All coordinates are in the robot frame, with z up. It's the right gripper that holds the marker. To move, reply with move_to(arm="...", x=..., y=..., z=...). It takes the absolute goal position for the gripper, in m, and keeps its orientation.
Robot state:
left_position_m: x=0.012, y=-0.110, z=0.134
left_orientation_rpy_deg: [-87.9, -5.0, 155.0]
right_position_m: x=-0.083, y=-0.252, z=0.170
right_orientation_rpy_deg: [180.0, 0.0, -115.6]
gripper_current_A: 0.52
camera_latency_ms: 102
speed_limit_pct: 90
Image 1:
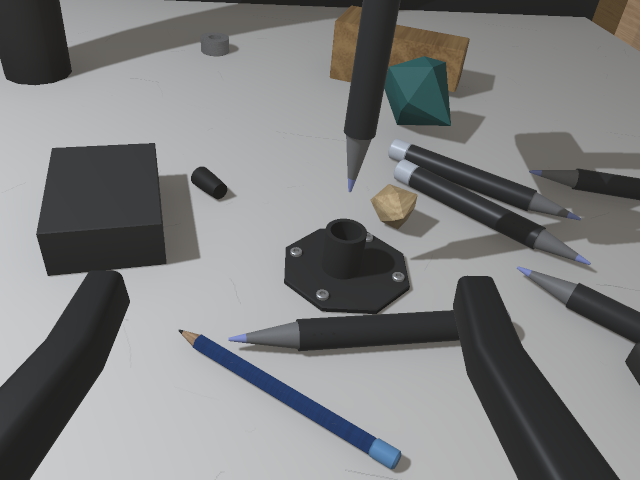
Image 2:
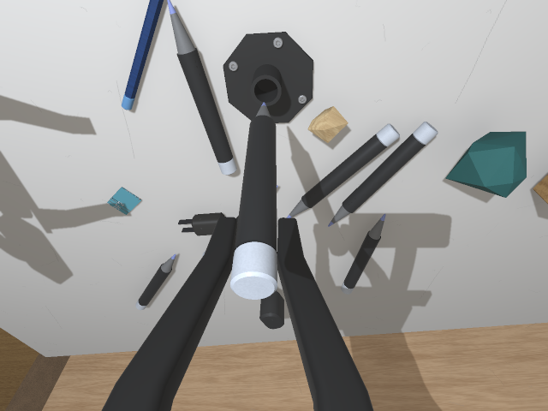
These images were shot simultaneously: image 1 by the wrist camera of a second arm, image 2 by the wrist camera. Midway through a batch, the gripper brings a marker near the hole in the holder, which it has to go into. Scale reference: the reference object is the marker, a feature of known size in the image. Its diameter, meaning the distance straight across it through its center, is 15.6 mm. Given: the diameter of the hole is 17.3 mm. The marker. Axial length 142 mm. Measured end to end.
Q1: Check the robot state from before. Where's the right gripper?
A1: x=-0.083, y=-0.252, z=0.170
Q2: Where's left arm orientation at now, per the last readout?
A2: [-87.9, -5.0, 155.0]
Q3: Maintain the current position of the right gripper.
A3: move_to(arm="right", x=-0.083, y=-0.252, z=0.170)
